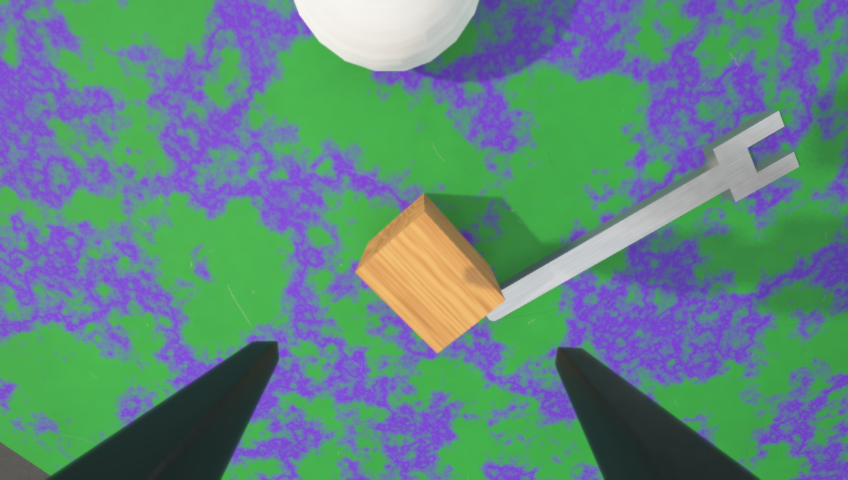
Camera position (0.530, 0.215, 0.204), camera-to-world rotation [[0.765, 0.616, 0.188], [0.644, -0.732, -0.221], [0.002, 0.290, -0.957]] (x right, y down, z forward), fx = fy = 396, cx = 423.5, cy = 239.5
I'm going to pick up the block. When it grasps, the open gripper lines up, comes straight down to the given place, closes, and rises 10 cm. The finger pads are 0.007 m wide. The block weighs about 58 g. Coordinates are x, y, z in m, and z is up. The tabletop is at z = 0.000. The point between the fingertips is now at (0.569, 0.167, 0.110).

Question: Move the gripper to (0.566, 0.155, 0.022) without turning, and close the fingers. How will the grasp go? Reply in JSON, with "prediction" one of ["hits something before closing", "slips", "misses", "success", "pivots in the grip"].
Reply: {"prediction": "hits something before closing"}

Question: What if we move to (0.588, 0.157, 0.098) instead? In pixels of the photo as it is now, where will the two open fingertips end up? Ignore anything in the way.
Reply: (323, 387) and (563, 391)

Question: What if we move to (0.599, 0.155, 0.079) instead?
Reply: (357, 374) and (563, 378)
